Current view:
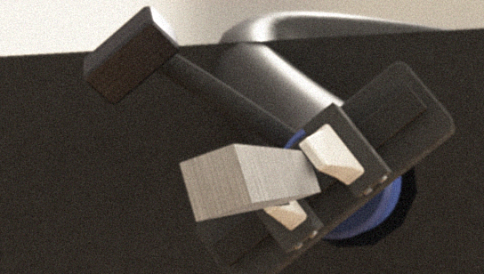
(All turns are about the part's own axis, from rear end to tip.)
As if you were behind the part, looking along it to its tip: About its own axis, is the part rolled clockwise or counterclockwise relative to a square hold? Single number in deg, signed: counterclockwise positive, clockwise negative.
+20
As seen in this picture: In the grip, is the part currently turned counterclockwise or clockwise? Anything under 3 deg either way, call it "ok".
Clockwise
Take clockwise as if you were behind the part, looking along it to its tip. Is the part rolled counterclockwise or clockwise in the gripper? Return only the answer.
Counterclockwise
